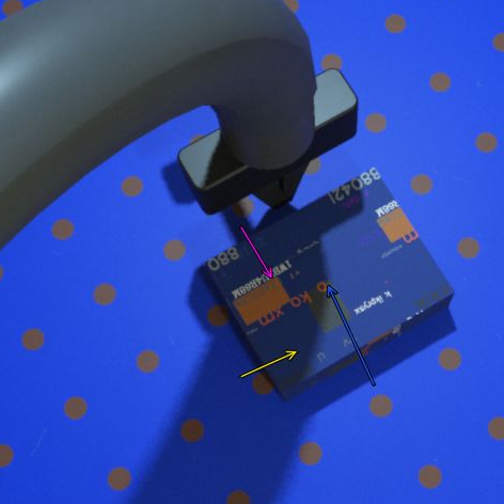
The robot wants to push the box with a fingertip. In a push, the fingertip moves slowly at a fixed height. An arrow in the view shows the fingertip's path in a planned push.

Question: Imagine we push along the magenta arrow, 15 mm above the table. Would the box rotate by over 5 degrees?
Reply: Yes
